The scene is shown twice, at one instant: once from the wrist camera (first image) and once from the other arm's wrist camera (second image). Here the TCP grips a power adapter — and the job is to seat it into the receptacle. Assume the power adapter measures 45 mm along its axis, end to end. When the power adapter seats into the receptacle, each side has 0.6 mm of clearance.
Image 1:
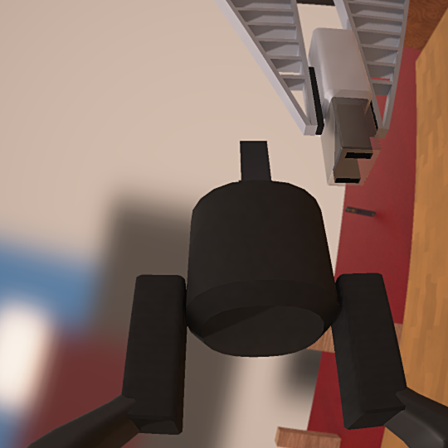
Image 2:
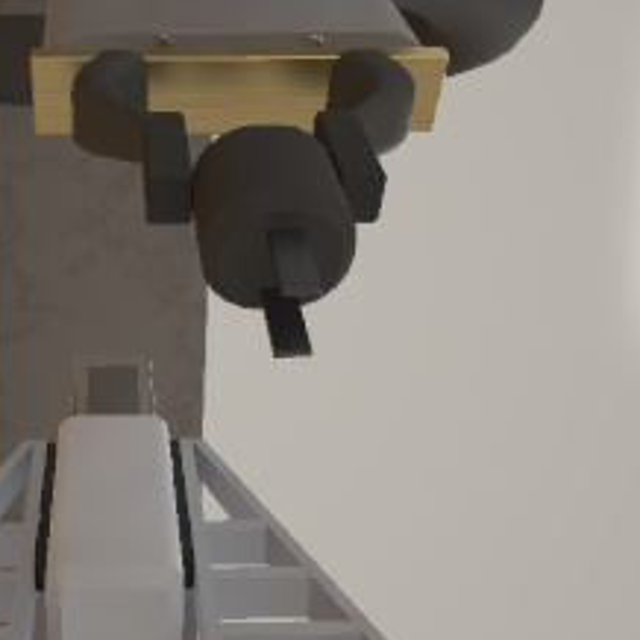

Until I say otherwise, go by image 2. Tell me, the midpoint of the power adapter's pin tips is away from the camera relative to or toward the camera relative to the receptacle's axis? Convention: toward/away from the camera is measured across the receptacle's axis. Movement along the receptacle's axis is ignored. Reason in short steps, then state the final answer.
Image 2: tip at (297, 325), receptacle at (113, 409)
Image 1: tip at (251, 162), receptacle at (353, 168)
Let g be the gap along the axis, d the offset away from image 2's camera, and s the offset to the right in image 2
s ≈ 31.1 mm
In image 2 it looks 12.8 mm out along the axis: 0.52 g - 0.84 d + 0.18 s = 12.8
In image 1 it looks -5.7 mm out along the axis: 0.84 g + 0.45 d - 0.29 s = -5.7
Solving: g = 6.4 mm, d = -4.6 mm
=> Toward
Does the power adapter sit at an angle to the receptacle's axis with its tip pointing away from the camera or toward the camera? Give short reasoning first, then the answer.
Tip at (297, 325)
30 mm back along its center line: (270, 220)
If it were straight, that would be at (267, 256)
The difference has a component of 35.9 px toward the camera
At about 4.96 px/mm, that's 35.9 / 4.96 = 7.2 mm
Its tail end leans asin(7.2 / 30) = 14° that way, so its tip points away from the camera
=> Away
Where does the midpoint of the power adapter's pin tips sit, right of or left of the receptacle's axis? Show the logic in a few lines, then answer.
Tip at (297, 325), receptacle at (113, 409)
Gap along the axis ≈ 6.3 mm
Pushed straight in, it lands at (305, 344)
Its miss has a component of 201.7 px right
Scale that way ≈ 6.48 px/mm
Offset = 201.7 / 6.48 = 31.1 mm
=> Right
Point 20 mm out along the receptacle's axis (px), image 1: (363, 233)
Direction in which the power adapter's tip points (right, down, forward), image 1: [0.00, -0.75, 0.67]
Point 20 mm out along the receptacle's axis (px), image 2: (112, 350)
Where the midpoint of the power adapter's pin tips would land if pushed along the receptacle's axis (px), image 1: (251, 142)
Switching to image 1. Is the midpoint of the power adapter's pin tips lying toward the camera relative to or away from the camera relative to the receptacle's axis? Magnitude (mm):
Toward, 17.5 mm
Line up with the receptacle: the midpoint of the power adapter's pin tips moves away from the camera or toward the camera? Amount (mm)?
Away, 17.5 mm
